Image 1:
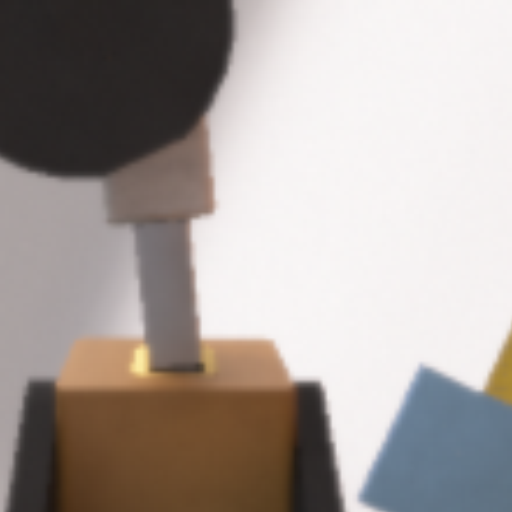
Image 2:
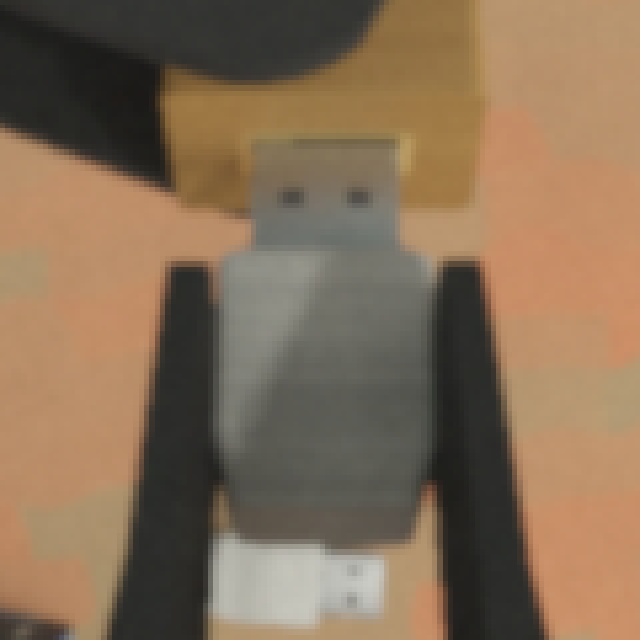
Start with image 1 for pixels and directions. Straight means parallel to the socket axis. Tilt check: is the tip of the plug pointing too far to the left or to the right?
right
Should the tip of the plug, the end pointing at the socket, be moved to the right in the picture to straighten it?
No
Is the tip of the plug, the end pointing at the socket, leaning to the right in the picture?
Yes
